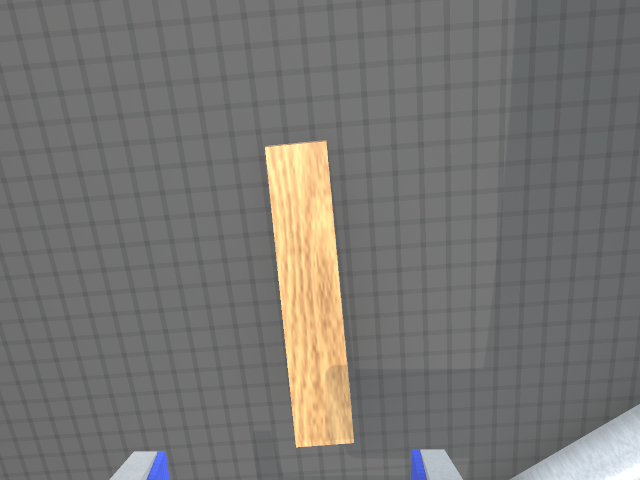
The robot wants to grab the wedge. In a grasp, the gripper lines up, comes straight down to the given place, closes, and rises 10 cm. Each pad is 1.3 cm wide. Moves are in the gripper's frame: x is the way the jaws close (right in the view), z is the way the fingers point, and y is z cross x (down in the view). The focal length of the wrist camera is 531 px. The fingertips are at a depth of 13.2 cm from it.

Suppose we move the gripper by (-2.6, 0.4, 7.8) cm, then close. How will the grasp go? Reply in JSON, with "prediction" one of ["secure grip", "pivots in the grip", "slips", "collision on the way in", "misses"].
{"prediction": "collision on the way in"}

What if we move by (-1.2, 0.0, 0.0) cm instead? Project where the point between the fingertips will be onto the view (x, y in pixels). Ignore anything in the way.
(242, 469)
